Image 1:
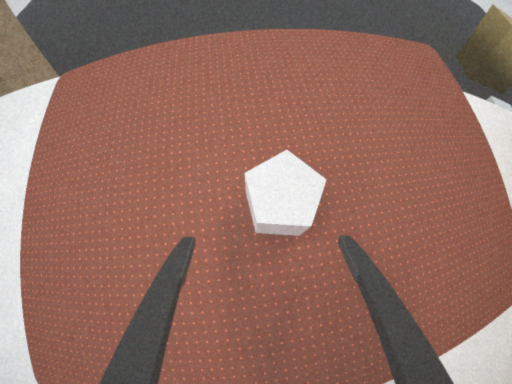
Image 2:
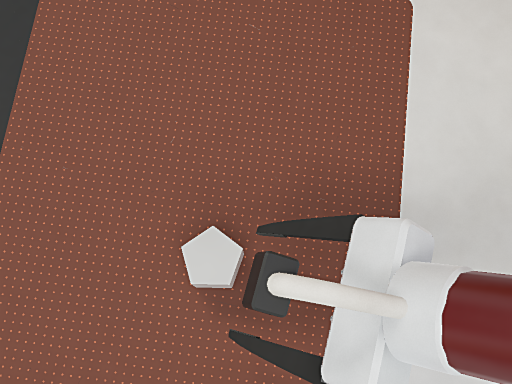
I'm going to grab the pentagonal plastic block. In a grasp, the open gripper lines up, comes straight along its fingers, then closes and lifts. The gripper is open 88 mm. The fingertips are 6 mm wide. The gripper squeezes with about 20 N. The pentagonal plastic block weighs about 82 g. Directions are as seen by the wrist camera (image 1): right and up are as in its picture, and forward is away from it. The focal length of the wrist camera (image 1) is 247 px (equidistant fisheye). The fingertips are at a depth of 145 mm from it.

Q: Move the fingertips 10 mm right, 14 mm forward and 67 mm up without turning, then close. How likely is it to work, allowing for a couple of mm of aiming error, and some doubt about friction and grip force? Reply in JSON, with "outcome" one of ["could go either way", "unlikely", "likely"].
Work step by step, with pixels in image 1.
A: Open fingertips: (215, 134) and (345, 137)
Their height above the table: 61 mm
Way in: clear.
Between the pads: nothing. They close 24 mm to the side of it.
Answer: {"outcome": "unlikely"}
